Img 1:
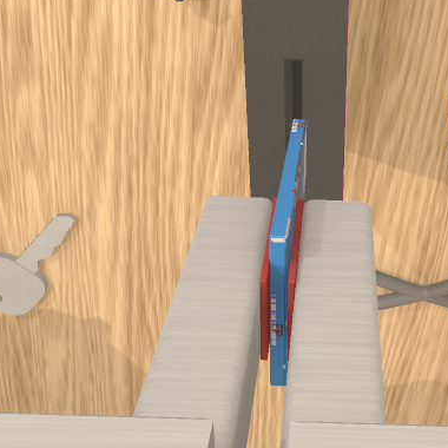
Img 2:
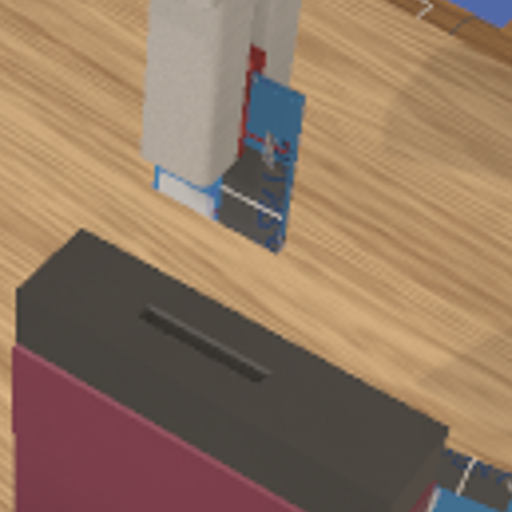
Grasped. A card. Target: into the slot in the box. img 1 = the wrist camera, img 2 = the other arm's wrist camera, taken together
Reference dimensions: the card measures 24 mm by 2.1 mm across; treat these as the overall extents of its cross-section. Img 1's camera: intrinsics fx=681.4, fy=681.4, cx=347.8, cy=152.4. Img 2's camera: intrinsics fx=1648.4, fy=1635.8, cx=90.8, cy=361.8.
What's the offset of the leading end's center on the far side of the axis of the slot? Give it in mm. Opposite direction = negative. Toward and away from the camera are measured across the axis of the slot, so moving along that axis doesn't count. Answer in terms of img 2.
2.9
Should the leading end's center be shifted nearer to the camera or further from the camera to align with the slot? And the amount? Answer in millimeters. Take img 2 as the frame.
2.9 mm nearer
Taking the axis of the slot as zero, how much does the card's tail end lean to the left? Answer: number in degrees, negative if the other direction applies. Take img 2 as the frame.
1
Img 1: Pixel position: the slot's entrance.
(294, 119)
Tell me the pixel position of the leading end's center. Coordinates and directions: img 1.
(299, 184)
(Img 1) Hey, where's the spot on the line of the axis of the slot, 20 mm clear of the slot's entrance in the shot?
(287, 168)
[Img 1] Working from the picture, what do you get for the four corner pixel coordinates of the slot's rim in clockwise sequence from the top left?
(287, 61), (301, 61), (302, 172), (288, 171)
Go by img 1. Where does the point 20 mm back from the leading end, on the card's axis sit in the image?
(287, 258)
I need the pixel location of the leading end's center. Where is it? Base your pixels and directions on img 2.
(217, 217)
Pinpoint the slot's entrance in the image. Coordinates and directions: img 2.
(202, 343)
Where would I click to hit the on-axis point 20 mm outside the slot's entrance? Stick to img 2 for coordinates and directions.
(212, 264)
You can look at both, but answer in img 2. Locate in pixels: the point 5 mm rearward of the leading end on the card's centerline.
(219, 195)
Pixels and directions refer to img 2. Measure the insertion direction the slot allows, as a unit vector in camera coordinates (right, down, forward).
[-0.03, 0.64, 0.77]
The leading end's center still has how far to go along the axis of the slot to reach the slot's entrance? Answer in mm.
28.0 mm
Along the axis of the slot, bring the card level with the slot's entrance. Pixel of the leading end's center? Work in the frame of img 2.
(203, 331)
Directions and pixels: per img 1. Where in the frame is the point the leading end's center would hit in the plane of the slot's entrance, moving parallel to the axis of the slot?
(307, 112)
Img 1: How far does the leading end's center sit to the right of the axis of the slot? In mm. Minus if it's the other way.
2.2
